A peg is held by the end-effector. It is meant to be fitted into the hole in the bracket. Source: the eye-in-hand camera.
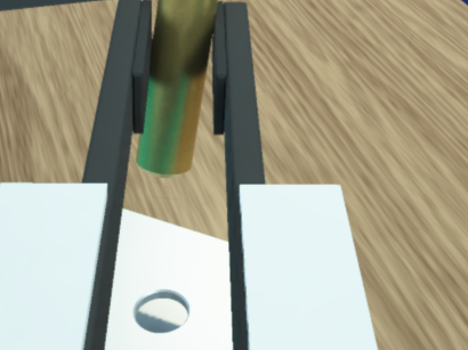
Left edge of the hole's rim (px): [134, 311]
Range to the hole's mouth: 21.9 cm

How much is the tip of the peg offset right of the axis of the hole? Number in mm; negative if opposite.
0.0
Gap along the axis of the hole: 45.3 mm
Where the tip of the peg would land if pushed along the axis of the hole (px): [161, 310]
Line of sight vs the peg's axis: 66 degrees

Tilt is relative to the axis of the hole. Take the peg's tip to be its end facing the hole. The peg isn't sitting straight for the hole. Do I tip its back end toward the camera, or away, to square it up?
Toward

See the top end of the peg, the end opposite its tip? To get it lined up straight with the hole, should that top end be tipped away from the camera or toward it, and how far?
Toward the camera, 14 degrees.
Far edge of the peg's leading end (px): [162, 160]
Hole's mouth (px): [161, 310]
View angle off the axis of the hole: 42 degrees
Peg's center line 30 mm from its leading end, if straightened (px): [163, 54]
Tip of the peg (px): [162, 168]
